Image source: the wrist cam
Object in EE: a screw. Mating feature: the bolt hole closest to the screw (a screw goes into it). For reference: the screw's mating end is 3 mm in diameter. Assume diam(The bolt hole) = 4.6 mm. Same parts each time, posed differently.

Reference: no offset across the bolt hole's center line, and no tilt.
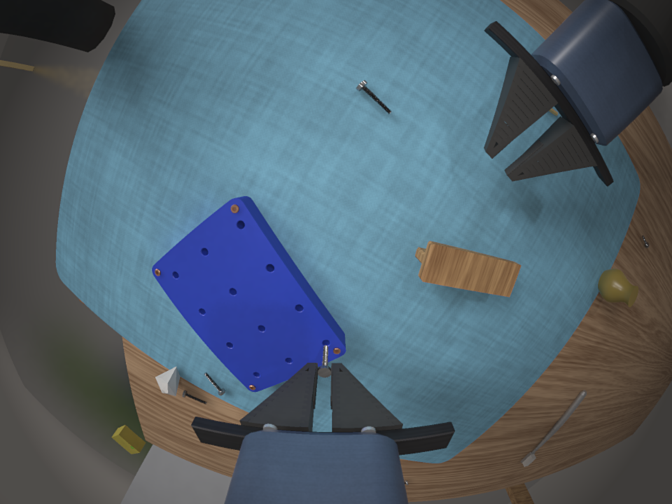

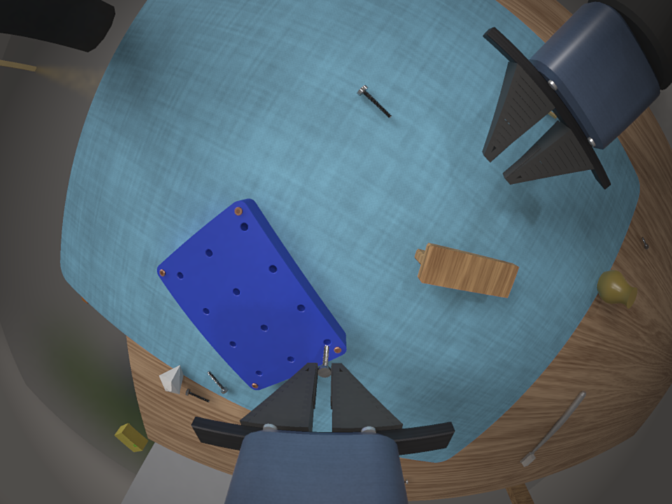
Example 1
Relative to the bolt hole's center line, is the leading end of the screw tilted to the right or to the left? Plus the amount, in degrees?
1 degree right
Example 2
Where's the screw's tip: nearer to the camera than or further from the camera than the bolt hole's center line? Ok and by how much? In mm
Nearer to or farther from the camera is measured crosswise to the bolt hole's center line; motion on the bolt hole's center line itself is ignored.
1.8 mm nearer
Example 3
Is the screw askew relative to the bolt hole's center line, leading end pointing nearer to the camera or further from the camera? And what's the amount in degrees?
0 degrees
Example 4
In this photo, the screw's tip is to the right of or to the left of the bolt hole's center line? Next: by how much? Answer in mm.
0.2 mm left
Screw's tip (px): (326, 347)
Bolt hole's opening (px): (327, 342)
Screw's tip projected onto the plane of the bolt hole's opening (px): (327, 340)
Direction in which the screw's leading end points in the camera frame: [0.02, -0.27, 0.96]

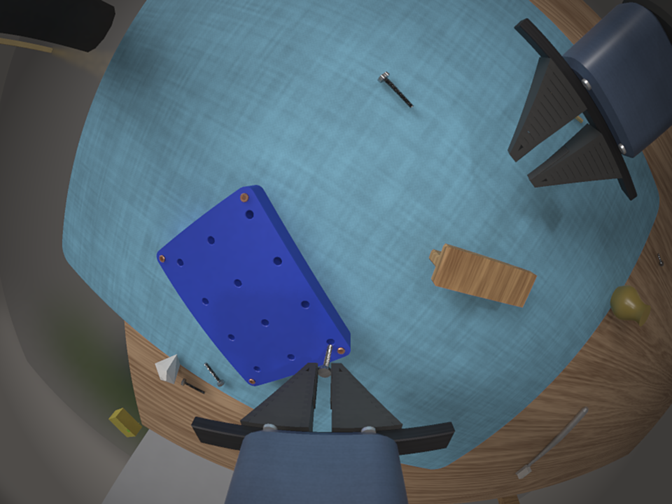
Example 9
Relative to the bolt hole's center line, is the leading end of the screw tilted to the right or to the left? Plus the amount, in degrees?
3 degrees right
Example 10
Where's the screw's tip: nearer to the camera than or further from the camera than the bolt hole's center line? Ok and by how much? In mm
2.8 mm further
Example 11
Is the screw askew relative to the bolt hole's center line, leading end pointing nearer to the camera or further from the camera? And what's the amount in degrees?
2 degrees nearer
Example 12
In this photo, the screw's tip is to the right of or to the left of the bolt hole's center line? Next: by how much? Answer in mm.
0.0 mm
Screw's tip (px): (330, 346)
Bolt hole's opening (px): (330, 342)
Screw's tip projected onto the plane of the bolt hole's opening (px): (330, 346)
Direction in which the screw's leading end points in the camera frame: [0.11, -0.31, 0.94]

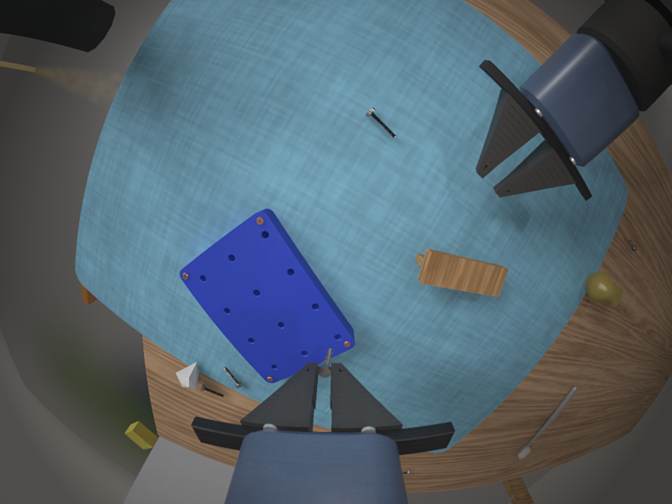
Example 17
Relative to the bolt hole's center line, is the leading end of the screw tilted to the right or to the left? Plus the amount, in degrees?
7 degrees right
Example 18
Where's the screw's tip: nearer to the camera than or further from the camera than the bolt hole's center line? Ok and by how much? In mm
7.8 mm nearer
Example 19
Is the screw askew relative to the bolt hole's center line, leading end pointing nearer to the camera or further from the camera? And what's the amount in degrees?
6 degrees further
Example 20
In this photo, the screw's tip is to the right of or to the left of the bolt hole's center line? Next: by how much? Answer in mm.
4.7 mm left
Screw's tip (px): (330, 350)
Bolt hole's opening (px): (338, 337)
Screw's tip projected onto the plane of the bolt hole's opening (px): (331, 327)
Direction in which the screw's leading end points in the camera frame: [0.12, -0.16, 0.98]

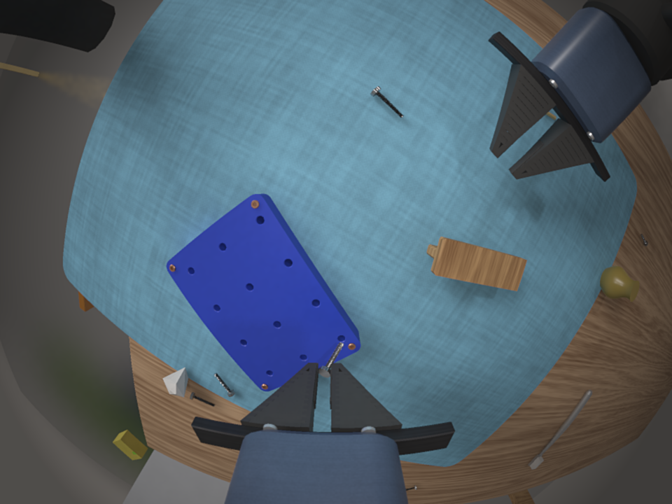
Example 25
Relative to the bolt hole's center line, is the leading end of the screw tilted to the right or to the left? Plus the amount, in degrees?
24 degrees right
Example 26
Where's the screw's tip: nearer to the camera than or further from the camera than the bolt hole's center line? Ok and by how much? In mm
2.0 mm nearer
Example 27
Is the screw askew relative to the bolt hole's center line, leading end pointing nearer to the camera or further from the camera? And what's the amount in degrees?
14 degrees nearer
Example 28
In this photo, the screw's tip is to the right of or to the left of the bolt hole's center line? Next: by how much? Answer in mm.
0.1 mm left
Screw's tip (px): (341, 343)
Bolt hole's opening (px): (341, 338)
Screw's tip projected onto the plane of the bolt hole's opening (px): (341, 336)
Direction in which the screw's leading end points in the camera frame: [0.41, -0.43, 0.81]
